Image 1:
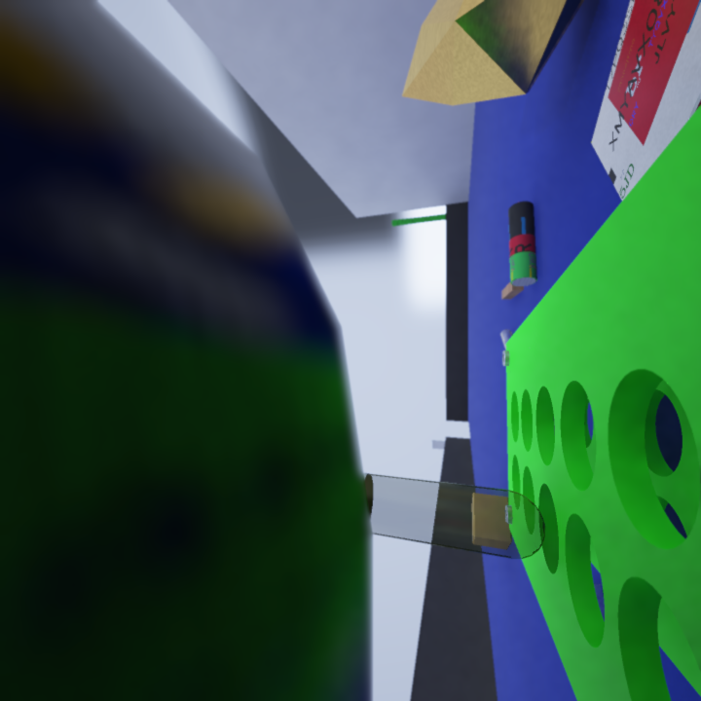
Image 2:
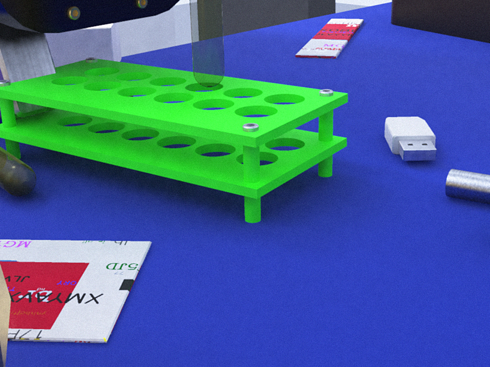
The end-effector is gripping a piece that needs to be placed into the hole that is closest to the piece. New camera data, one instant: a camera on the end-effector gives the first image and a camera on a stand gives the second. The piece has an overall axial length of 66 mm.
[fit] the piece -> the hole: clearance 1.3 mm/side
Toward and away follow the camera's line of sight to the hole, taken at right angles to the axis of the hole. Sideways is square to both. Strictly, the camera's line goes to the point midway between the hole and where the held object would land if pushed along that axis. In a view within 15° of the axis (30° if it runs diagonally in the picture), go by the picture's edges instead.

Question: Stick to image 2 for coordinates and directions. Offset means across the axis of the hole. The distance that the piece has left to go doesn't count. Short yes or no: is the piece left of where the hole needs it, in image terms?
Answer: No
